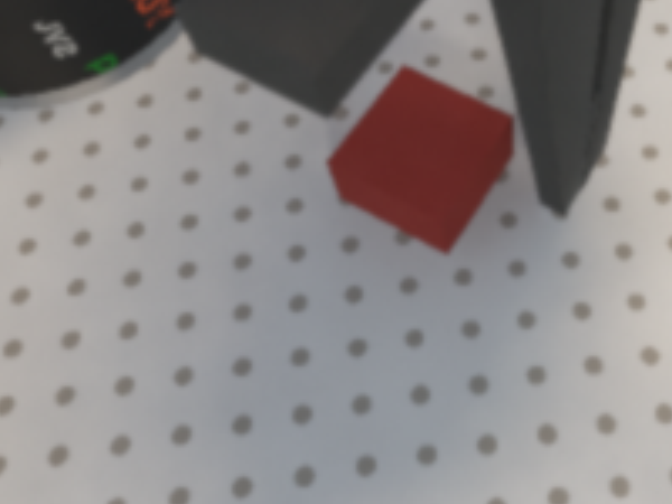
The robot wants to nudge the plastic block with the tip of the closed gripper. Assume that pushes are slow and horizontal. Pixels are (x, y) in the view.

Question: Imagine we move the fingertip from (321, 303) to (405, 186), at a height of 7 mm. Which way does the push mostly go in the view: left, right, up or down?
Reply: up

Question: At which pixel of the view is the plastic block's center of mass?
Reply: (424, 157)

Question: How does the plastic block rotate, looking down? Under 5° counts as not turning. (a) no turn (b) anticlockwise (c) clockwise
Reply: a
